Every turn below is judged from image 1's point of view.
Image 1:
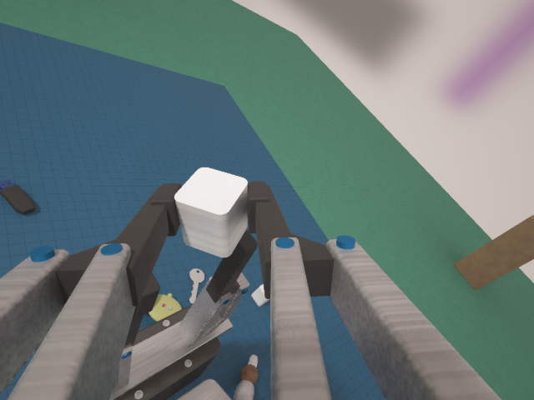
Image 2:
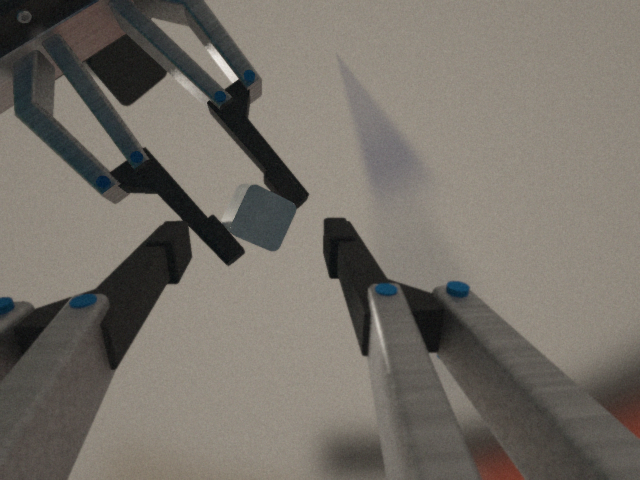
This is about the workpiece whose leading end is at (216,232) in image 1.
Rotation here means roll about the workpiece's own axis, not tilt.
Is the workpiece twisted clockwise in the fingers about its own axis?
Yes
